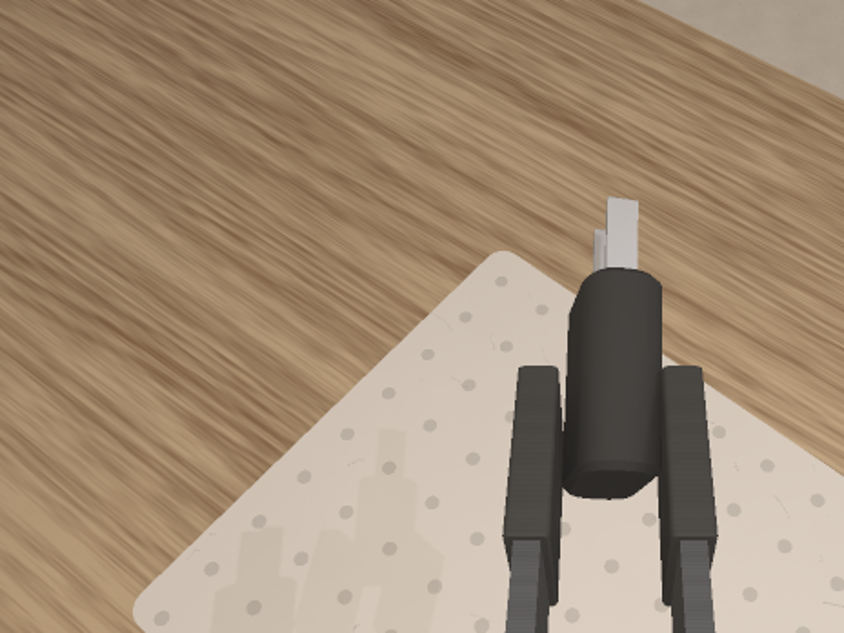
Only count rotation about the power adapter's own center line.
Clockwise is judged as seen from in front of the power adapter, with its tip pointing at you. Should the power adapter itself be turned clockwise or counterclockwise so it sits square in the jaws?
Clockwise
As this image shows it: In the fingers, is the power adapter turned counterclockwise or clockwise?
Clockwise
